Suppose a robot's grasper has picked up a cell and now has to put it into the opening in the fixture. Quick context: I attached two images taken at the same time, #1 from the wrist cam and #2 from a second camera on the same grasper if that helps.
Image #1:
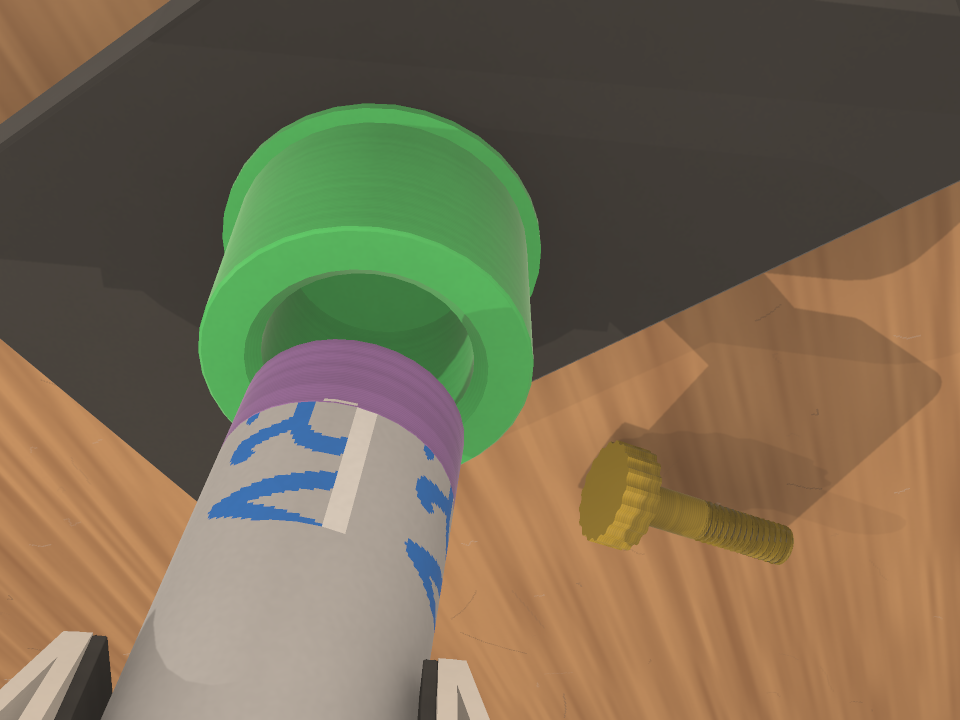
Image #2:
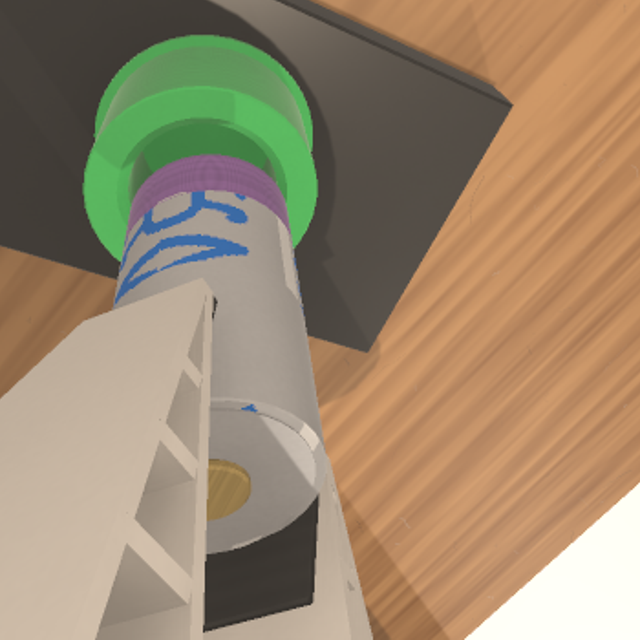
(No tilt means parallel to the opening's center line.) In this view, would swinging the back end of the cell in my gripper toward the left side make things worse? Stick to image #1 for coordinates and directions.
Yes
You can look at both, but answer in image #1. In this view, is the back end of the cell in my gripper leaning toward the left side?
Yes
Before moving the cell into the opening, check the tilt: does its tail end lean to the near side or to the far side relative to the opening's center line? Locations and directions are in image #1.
Near side
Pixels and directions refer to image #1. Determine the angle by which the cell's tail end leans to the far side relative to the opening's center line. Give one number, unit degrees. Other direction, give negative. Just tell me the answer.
-2
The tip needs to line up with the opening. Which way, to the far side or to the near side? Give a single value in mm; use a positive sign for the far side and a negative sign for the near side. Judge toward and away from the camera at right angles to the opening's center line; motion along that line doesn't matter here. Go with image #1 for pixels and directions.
-1
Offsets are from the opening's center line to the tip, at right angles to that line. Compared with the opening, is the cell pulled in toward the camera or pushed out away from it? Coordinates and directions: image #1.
Pushed out
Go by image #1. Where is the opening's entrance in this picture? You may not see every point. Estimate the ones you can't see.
(366, 369)
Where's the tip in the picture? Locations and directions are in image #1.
(354, 427)
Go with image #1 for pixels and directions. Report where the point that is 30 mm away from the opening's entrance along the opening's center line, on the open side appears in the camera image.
(339, 563)
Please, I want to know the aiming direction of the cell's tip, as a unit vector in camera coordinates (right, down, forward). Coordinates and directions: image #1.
[0.09, -0.60, 0.79]
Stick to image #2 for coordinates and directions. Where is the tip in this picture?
(210, 219)
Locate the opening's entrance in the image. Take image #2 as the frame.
(203, 195)
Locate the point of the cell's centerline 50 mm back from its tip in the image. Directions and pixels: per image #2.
(208, 485)
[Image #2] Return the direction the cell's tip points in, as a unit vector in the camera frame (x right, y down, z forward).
[-0.18, -0.49, 0.85]
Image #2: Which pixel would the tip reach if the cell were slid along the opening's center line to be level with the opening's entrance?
(211, 195)
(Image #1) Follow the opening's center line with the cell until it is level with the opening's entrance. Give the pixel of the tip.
(361, 376)
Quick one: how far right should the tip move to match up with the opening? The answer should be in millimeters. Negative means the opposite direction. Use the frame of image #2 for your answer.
-1
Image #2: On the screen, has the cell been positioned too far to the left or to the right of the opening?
It has been positioned too far to the right.
